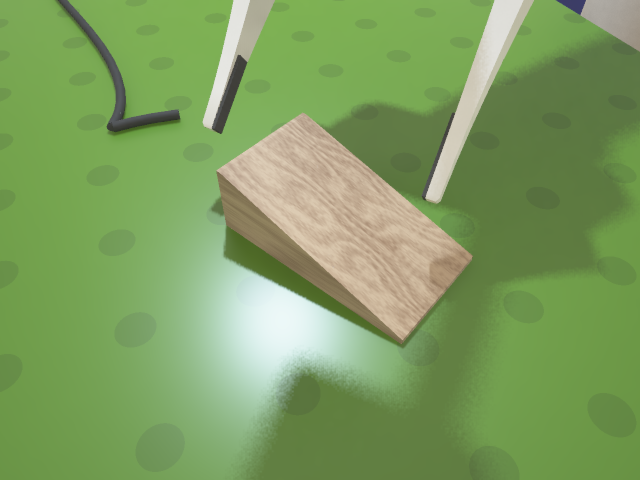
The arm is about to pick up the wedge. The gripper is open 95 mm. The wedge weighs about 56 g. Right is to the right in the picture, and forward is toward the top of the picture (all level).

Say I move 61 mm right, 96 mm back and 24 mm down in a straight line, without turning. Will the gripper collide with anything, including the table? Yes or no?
Yes
